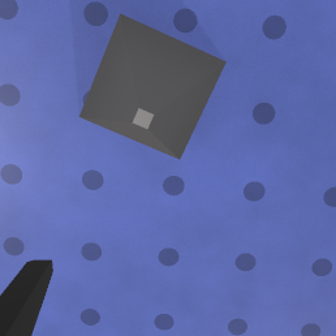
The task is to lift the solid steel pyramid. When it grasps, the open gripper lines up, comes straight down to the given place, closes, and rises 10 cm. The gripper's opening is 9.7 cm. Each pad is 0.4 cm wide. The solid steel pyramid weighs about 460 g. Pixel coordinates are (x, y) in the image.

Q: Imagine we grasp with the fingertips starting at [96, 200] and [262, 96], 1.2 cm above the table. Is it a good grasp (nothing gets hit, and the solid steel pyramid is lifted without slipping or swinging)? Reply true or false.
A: false
